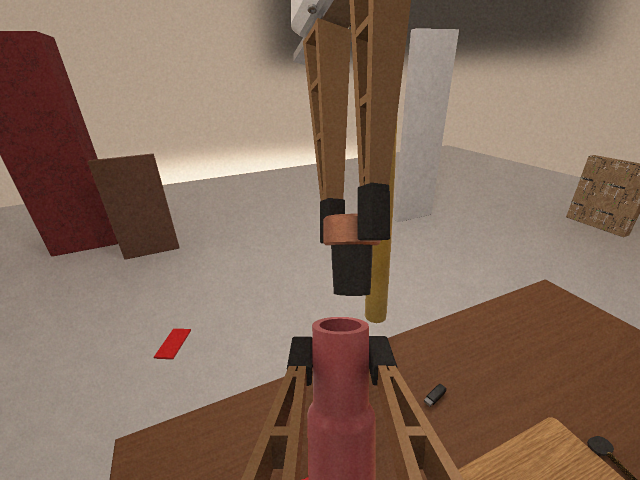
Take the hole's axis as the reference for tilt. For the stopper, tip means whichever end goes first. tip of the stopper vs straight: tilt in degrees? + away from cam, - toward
-5°

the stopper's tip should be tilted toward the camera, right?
no

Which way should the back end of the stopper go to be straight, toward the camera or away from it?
Toward the camera, by 5°.

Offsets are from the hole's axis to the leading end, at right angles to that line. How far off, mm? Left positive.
-5.3 mm

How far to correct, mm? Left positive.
5.3 mm

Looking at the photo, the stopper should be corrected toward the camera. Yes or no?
Yes

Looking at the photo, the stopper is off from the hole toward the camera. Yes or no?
No
